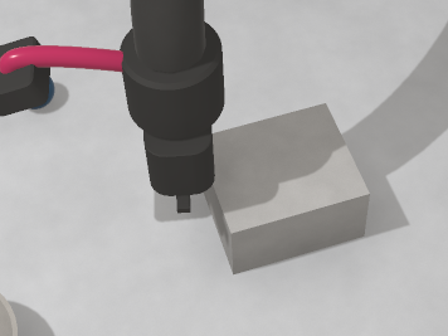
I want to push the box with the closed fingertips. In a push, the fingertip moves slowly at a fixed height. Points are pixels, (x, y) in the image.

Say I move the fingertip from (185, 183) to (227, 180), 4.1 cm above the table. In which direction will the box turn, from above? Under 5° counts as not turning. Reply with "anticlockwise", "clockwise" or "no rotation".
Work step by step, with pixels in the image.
In the image, it goes mostly right.
The center of mass is at (280, 187). Projected to the push's height, it's at (280, 179).
The push's line passes through the center of mass.
Pushing right, through the center of mass, slides it with almost no turn.
Answer: no rotation
